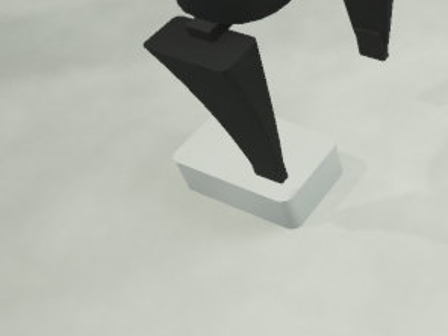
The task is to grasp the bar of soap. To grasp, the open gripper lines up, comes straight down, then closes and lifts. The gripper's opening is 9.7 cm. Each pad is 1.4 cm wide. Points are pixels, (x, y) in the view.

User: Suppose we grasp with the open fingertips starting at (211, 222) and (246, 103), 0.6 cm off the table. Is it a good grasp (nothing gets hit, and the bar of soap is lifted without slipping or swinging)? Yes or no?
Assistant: Yes
